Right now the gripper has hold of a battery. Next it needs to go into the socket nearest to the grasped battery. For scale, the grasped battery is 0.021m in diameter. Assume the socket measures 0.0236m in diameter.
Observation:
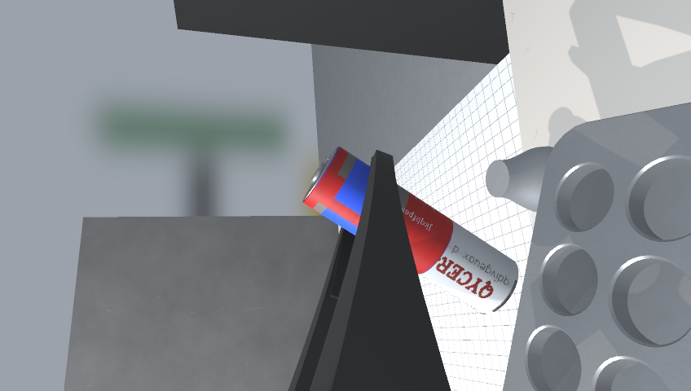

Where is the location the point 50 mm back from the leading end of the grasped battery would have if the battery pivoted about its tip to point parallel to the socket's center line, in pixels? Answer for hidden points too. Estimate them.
(357, 260)

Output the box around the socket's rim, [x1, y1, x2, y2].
[540, 245, 595, 313]

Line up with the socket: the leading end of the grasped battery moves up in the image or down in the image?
Up

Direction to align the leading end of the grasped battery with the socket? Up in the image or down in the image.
Up

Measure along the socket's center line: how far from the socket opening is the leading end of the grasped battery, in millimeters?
25.2 mm

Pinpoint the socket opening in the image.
(566, 278)

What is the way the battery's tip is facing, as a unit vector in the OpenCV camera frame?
[0.84, 0.53, 0.14]

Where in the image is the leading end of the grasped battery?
(496, 286)

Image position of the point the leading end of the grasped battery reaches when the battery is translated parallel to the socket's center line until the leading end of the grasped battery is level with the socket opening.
(556, 297)

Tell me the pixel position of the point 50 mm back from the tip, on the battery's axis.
(372, 207)

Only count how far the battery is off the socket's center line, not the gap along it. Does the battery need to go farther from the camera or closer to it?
Closer to the camera, by 3.3 mm.

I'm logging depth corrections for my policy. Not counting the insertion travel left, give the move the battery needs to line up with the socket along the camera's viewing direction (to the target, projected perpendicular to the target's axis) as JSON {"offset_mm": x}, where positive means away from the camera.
{"offset_mm": -3.3}

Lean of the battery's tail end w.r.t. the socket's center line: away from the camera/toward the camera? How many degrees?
Away, 5°

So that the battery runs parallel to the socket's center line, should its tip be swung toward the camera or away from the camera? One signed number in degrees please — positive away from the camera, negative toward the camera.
5
